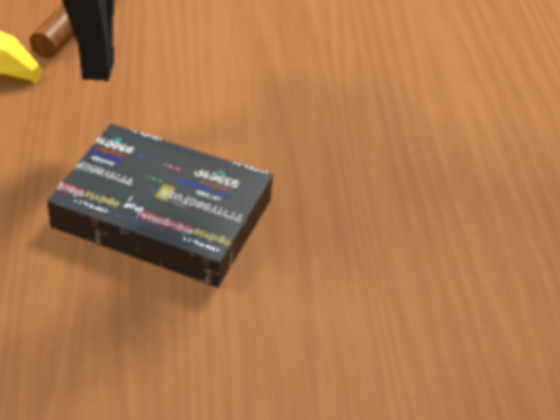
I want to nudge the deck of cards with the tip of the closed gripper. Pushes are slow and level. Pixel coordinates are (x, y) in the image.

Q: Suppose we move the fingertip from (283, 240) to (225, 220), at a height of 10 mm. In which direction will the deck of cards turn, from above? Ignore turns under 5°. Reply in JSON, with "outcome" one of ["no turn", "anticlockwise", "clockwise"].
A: {"outcome": "no turn"}
